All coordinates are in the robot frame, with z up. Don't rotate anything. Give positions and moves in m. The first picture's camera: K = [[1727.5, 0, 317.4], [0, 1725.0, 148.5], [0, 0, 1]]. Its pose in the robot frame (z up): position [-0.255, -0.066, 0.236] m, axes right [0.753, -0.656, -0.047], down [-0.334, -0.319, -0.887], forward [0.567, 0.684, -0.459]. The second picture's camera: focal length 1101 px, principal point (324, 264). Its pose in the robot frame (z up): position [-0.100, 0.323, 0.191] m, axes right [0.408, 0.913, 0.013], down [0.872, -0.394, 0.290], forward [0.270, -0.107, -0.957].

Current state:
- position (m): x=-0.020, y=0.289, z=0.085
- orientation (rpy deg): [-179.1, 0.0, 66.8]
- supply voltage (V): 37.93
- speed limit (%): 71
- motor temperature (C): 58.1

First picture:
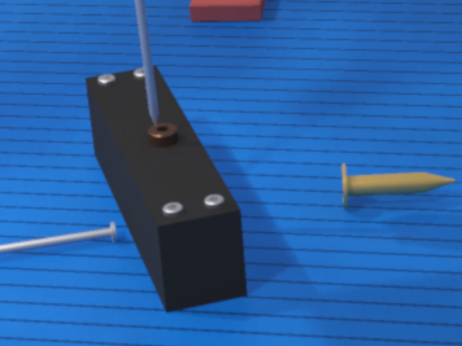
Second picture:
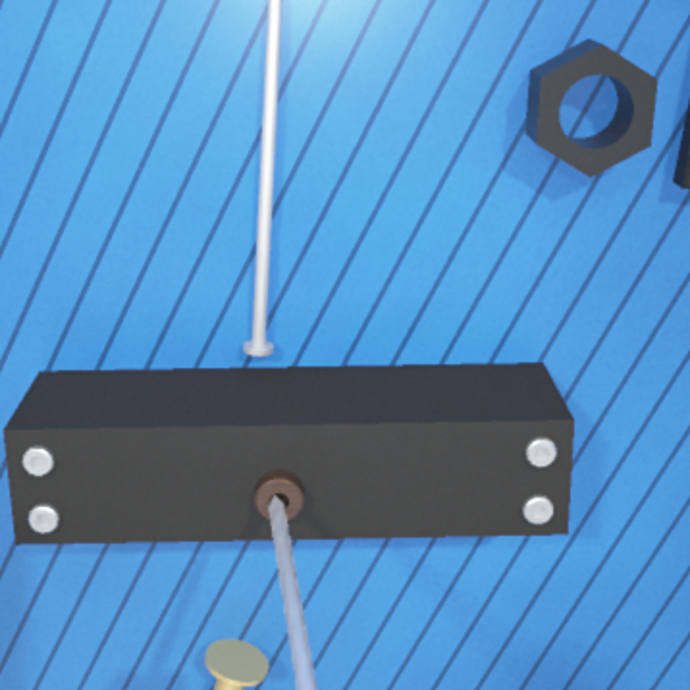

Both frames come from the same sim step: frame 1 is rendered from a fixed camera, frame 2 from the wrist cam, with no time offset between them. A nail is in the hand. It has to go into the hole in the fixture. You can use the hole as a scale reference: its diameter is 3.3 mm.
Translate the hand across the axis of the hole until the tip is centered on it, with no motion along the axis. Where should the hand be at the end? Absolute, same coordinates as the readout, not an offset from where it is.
x=-0.018, y=0.289, z=0.085
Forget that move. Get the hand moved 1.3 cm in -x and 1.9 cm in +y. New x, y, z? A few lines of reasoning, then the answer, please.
Now at x=-0.020, y=0.289, z=0.085
Move by x=-0.013, y=0.019, z=0.000
x: -0.020 - 0.013 = -0.033
y: 0.289 + 0.019 = 0.308
z: 0.085 + 0.000 = 0.085
Answer: x=-0.033, y=0.308, z=0.085
